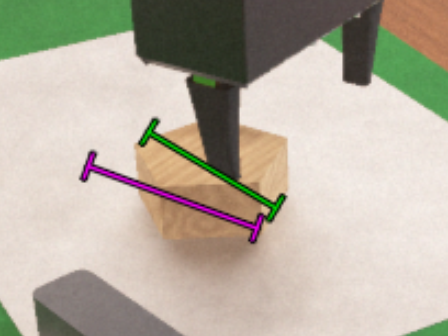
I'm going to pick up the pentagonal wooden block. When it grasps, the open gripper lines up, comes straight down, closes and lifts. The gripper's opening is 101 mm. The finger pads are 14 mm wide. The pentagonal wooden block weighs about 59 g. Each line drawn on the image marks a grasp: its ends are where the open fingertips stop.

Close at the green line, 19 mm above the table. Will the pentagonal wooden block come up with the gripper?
Yes.
